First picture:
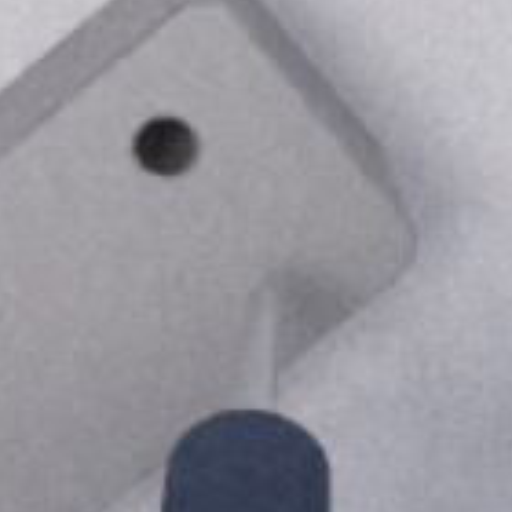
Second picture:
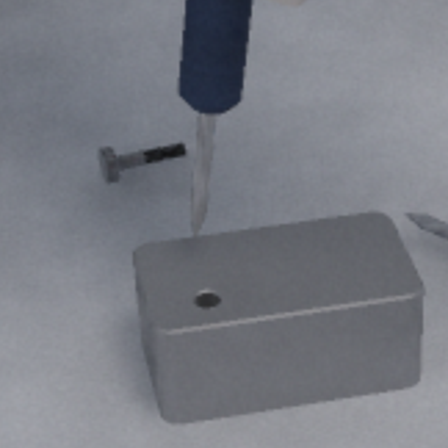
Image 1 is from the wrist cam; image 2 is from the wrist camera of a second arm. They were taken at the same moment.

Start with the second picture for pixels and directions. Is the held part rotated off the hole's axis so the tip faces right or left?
Left
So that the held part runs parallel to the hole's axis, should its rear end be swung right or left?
Left
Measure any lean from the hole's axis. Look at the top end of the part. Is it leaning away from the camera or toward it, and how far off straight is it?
Away from the camera, 4.3 degrees
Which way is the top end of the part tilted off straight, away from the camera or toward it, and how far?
Away from the camera, 4.3 degrees
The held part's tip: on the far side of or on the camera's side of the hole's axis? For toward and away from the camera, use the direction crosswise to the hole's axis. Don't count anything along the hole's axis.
Far side
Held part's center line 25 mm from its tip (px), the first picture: [249, 470]
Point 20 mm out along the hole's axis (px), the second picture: [199, 196]
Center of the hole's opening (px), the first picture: [166, 149]
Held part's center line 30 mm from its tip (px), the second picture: [212, 71]
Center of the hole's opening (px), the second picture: [207, 298]
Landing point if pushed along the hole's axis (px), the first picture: [258, 258]
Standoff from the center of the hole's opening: 5.0 mm
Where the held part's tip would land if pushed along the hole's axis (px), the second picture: [197, 262]
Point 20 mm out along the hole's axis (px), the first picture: [173, 236]
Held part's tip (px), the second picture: [195, 237]
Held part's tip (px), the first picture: [262, 281]
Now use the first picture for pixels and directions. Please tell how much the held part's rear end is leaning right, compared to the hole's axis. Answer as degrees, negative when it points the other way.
-6.5
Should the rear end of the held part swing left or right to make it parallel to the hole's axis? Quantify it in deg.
Right, 6.5°
